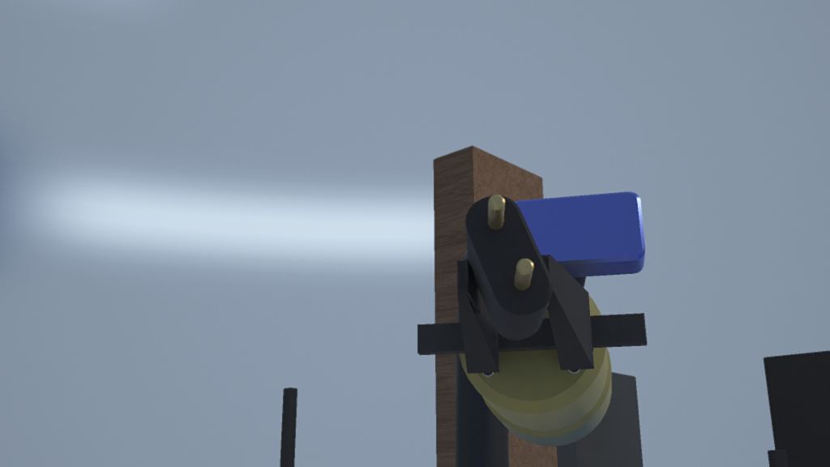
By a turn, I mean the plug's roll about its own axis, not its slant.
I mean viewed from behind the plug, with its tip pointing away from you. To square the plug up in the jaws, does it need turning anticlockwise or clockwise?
anticlockwise
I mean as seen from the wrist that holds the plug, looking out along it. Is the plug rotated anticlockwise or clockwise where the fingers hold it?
clockwise
